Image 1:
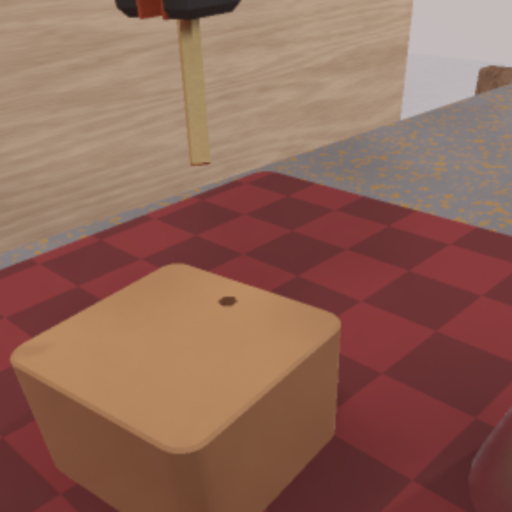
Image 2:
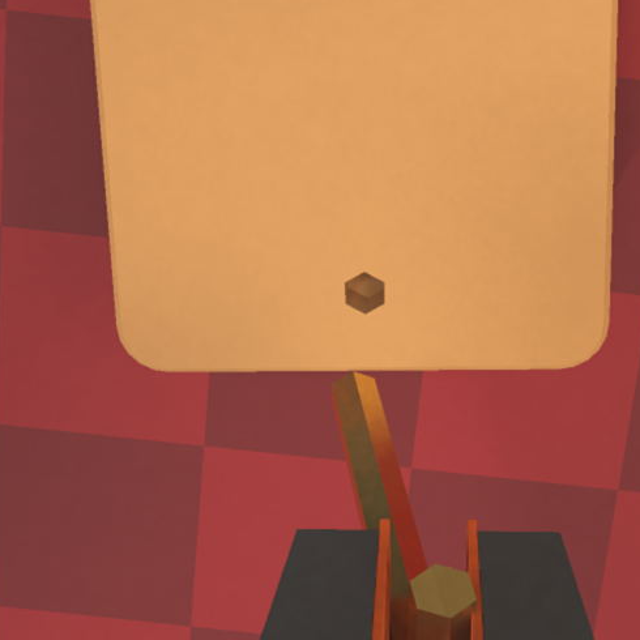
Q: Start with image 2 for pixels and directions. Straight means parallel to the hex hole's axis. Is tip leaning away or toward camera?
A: toward
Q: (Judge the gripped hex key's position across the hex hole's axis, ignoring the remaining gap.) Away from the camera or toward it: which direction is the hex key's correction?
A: Away from the camera.
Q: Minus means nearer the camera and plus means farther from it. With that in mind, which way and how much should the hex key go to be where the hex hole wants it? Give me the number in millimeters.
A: +3.4 mm
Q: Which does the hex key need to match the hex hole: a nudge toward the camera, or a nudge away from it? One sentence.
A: It needs a nudge away from the camera.
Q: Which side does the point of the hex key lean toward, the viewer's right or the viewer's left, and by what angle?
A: The viewer's left, 15°
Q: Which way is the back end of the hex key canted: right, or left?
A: It's canted right.
